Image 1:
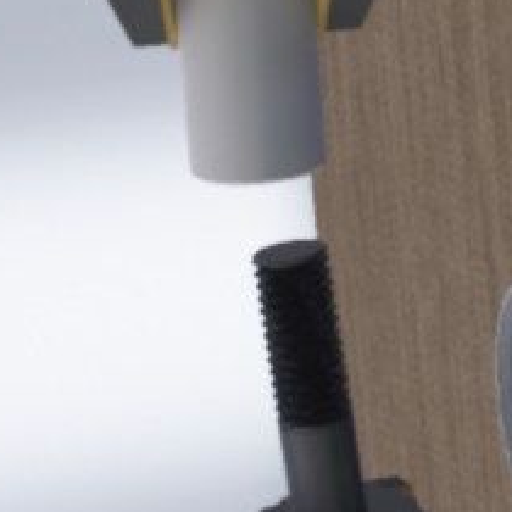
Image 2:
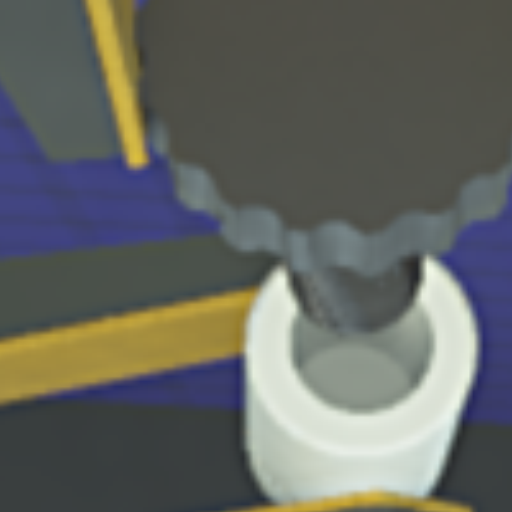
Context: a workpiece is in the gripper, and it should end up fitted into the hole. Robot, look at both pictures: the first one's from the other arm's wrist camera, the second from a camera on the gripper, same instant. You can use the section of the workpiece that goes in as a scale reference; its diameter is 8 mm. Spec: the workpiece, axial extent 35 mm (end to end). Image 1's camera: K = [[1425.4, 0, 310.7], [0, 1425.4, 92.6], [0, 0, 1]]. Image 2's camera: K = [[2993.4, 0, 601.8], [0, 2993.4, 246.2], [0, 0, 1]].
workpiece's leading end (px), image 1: (288, 249)
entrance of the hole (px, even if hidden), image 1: (258, 168)
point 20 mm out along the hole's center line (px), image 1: (274, 360)
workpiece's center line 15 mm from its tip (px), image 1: (311, 392)
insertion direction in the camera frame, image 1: [-0.07, -0.98, -0.20]
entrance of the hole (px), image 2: (361, 342)
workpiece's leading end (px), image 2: (356, 271)
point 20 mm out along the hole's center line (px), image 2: (374, 261)
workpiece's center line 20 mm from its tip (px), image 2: (350, 150)
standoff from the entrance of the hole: 8.4 mm
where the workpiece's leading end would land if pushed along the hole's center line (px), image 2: (351, 304)
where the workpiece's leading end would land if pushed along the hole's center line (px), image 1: (282, 167)
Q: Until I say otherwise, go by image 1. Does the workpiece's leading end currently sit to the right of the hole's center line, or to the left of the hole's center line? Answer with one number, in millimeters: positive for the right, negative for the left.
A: +2.3
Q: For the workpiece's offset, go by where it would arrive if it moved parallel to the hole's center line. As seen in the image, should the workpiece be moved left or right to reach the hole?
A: Left
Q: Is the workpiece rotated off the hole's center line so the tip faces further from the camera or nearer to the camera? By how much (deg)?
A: further, 2°
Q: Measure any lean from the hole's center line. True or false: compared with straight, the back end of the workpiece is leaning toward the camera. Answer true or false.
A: true
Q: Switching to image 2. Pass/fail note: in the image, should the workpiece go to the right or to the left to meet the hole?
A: To the right
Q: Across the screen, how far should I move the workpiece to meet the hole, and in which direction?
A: 0.6 mm to the right
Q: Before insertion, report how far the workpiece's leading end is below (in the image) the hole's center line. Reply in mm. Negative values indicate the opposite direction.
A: -2.3
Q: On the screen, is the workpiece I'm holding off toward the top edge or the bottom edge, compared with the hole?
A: top
